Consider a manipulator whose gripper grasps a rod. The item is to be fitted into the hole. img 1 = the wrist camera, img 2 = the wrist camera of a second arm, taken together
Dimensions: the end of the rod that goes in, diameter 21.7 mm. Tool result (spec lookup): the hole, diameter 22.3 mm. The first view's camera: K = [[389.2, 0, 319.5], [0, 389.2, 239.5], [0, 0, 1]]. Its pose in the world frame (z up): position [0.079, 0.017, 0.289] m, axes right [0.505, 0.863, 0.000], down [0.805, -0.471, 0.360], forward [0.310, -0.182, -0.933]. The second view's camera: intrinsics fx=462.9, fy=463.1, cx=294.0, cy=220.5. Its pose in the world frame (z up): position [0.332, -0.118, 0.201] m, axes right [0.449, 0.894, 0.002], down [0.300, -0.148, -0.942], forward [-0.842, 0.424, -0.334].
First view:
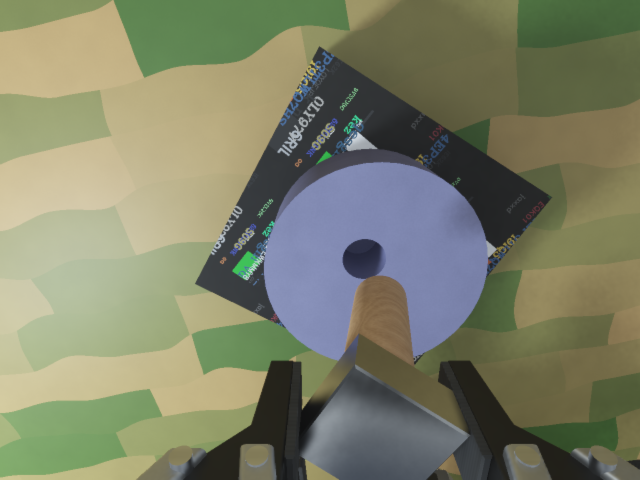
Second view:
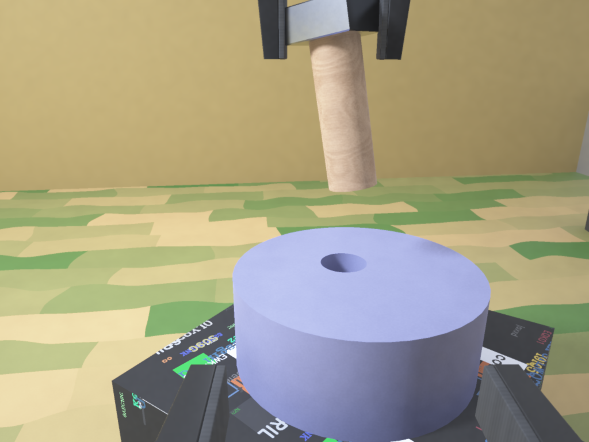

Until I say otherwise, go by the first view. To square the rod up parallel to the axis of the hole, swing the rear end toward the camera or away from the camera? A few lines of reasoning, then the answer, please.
Leading end at (380, 299)
50 mm back along its center line: (377, 372)
If it were straight, that would be at (404, 383)
The difference has a component of 14.8 px toward the camera
At about 2.68 px/mm, that's 14.8 / 2.68 = 5.5 mm
Its rear end leans asin(5.5 / 50) = 6° that way, so its leading end points away from the camera
Answer: away
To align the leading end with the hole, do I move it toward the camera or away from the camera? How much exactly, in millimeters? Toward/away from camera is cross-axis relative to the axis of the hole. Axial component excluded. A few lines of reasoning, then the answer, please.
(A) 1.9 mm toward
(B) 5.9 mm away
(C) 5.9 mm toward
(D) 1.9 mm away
The first view: leading end at (380, 299), hole at (364, 259)
The second view: leading end at (352, 186), hole at (343, 262)
Let g be the gap along the axis, d the offset away from the first view's camera, and s the offset to the right in the first view
s ≈ 2.2 mm
In the first view it looks 17.9 mm out along the axis: 0.42 g + 0.91 d - 0.01 s = 17.9
In the second view it looks 34.6 mm out along the axis: 0.91 g - 0.39 d + 0.14 s = 34.6
Solving: g = 38.5 mm, d = 1.9 mm
Answer: A
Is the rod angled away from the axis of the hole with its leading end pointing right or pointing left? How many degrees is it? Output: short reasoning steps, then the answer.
Leading end at (380, 299)
50 mm back along its center line: (377, 372)
If it were straight, that would be at (404, 383)
The difference has a component of 22.7 px left
At about 3.35 px/mm, that's 22.7 / 3.35 = 6.8 mm
Its rear end leans asin(6.8 / 50) = 8° that way, so its leading end points right
Answer: 8° right
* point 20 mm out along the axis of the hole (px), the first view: (368, 276)
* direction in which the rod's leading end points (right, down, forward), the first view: [0.16, -0.29, 0.94]
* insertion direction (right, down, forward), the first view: [0.00, -0.36, 0.93]
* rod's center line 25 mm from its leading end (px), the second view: (345, 130)
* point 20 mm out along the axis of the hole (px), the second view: (345, 223)
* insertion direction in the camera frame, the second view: [0.00, 0.94, 0.33]
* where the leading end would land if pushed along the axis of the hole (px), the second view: (349, 263)
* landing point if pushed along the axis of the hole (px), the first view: (369, 261)
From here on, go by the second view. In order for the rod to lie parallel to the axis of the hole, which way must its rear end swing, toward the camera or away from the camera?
toward
